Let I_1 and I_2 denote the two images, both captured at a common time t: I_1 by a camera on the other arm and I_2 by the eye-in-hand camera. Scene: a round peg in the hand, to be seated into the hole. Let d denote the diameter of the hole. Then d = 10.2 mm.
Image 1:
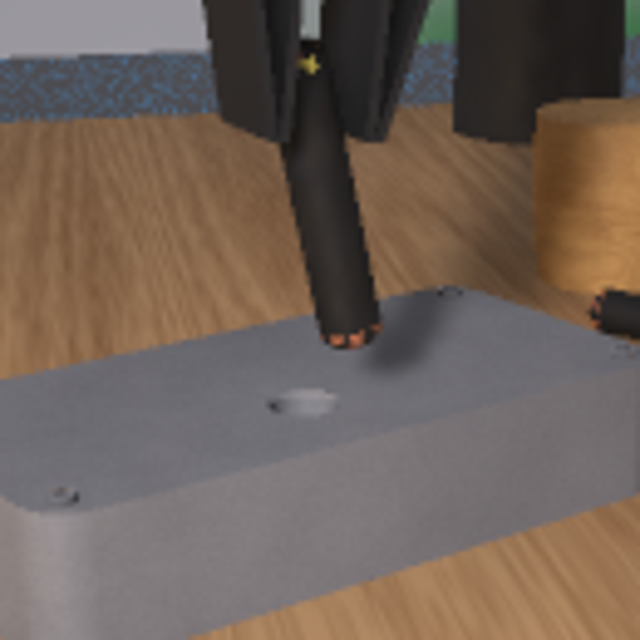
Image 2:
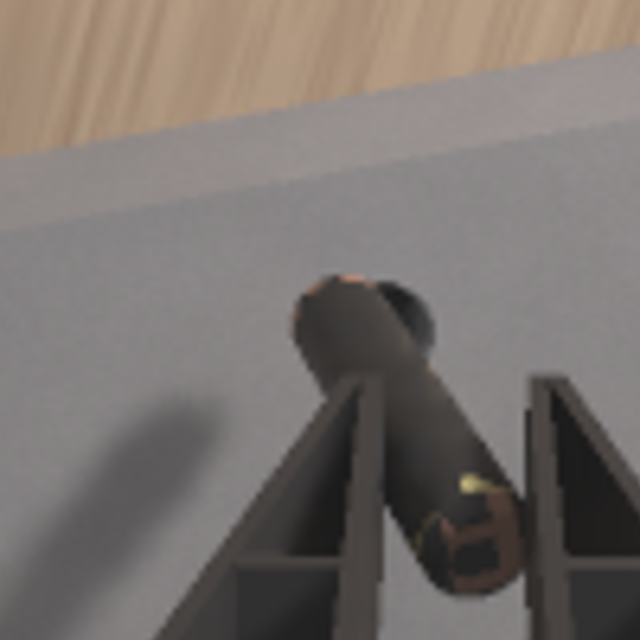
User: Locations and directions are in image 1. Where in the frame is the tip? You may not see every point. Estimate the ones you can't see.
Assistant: [353, 340]
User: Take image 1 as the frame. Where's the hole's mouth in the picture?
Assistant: [304, 403]
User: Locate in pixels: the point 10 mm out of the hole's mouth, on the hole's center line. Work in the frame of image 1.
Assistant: [303, 339]
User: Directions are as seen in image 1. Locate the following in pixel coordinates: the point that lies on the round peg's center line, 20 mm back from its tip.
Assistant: [326, 212]
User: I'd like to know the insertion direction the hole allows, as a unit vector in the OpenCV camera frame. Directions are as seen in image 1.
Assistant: [0.01, 0.94, 0.34]
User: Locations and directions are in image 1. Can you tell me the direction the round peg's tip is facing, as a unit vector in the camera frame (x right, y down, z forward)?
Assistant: [0.19, 0.89, 0.41]
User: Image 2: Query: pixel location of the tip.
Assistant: [335, 315]
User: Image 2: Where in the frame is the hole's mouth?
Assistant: [378, 334]
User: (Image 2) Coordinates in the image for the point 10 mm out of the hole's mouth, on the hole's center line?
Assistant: [385, 377]
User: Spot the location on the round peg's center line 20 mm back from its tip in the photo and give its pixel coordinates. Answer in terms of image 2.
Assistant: [394, 409]
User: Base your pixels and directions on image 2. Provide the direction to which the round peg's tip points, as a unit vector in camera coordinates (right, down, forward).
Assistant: [-0.30, -0.29, 0.91]
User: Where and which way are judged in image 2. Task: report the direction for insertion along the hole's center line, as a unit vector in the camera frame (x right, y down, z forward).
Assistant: [-0.10, -0.29, 0.95]
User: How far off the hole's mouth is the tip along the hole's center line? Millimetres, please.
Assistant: 11 mm
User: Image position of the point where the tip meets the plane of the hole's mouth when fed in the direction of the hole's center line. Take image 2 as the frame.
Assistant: [329, 269]
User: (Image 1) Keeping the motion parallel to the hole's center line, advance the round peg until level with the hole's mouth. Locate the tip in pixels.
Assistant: [354, 412]
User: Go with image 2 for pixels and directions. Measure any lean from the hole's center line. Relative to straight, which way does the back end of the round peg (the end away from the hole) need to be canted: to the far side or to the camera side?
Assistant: Camera side
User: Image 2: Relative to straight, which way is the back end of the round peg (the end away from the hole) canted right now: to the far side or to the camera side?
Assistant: Far side
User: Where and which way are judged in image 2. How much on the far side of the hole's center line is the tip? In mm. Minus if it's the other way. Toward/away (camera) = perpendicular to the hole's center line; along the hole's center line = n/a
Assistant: -8
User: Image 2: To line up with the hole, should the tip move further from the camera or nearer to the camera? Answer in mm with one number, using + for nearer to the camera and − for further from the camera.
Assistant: -8
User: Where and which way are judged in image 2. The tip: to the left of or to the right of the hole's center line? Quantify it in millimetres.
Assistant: 4 mm left
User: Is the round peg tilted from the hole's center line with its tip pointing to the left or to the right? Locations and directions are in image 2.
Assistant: left
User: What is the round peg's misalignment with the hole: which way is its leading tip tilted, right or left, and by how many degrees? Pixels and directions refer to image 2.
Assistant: Left, 11.2 degrees
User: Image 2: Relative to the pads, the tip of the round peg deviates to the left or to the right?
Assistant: left
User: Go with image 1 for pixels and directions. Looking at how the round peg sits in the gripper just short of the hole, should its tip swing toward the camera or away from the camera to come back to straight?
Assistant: Its tip should swing 4.4° toward the camera.
